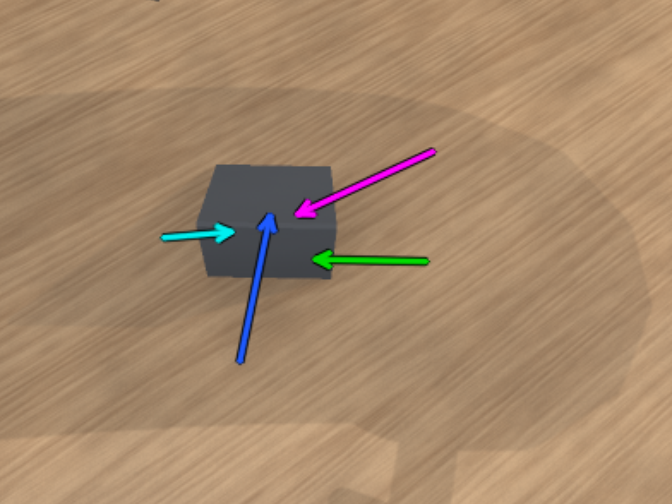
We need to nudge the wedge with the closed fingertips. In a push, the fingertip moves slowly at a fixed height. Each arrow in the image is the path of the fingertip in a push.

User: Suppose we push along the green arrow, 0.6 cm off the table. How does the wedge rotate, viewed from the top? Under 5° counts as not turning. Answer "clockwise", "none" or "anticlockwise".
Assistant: clockwise
